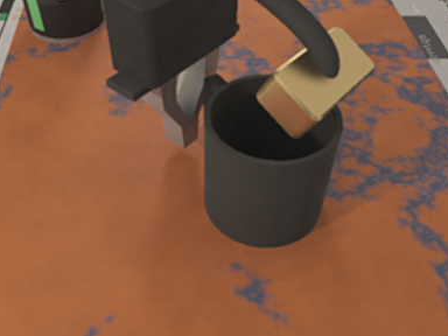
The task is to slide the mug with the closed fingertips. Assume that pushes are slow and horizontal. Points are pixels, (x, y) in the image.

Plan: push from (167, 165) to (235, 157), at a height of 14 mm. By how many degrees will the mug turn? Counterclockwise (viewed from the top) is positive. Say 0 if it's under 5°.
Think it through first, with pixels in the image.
In the image, it goes mostly right.
The center of mass is at (261, 163). Projected to the push's height, it's at (259, 181).
The push's line passes above the center of mass.
Pushing right, above the center of mass, turns it clockwise.
Answer: -30
